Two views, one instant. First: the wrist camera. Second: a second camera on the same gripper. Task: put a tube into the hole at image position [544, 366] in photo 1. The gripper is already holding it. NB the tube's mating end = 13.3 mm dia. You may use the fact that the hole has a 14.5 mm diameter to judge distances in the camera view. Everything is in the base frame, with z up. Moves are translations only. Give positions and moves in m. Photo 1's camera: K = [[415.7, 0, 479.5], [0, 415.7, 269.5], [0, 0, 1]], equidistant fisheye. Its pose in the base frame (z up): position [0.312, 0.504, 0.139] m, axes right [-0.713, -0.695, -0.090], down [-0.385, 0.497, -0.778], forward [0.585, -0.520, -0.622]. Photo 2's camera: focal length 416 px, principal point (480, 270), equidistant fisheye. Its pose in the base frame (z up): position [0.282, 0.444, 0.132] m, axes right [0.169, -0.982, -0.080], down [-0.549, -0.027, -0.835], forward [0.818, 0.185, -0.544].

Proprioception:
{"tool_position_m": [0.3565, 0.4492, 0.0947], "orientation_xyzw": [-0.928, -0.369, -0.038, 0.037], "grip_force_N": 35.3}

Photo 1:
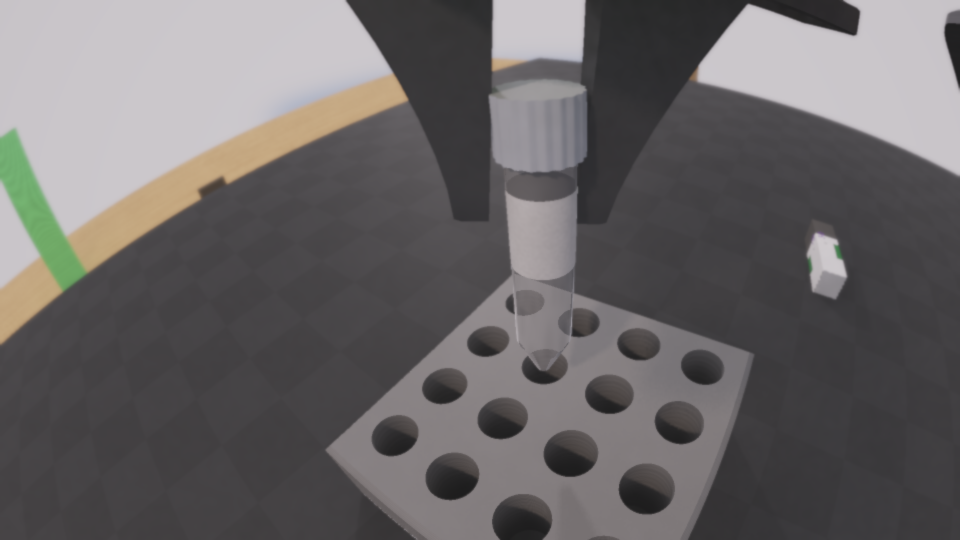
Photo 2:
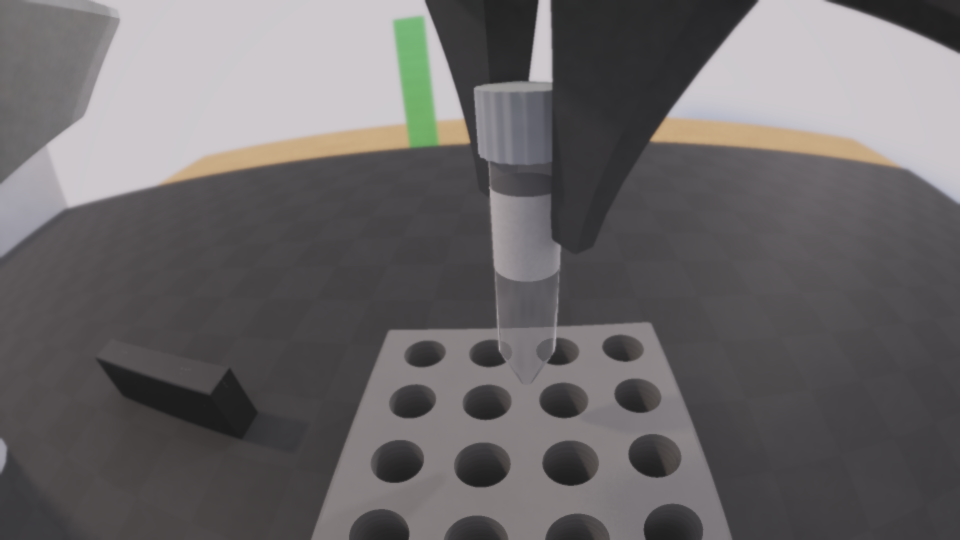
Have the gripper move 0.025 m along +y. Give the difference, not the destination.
[0.0000, 0.0250, 0.0000]
